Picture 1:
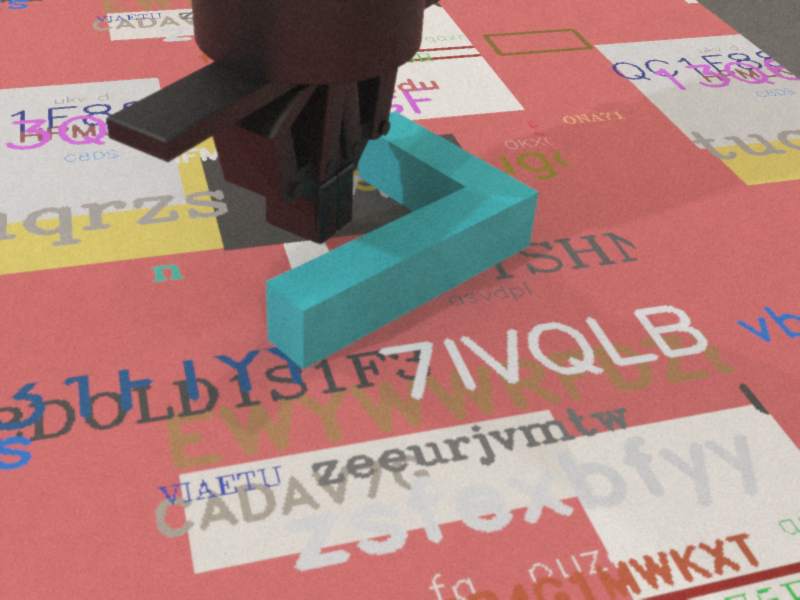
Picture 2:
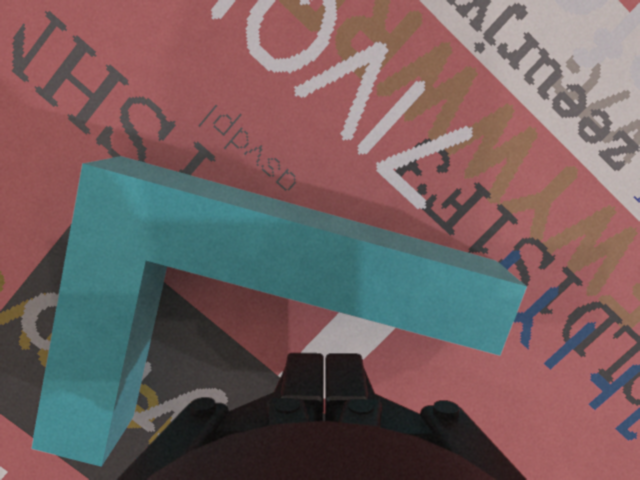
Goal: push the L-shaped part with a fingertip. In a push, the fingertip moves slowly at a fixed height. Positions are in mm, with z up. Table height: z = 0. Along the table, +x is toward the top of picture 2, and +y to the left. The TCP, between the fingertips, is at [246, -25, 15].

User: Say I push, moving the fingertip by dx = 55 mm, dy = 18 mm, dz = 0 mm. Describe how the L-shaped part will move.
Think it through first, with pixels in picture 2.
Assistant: The push goes from [324, 394] to [237, 152].
In picture 2, it goes mostly up.
The center of mass is at [230, 282]. Projected to the push's height, it's at [227, 288].
The push's line passes right of the center of mass.
Pushing up, right of the center of mass, turns it counterclockwise.
Answer: It slides, and turns counterclockwise by about 40° (seen from above).

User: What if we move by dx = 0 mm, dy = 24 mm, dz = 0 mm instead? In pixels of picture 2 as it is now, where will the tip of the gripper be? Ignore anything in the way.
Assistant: [218, 393]

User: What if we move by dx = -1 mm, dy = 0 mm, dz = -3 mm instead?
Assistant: [324, 393]

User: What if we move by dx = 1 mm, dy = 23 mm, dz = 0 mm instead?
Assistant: [226, 388]
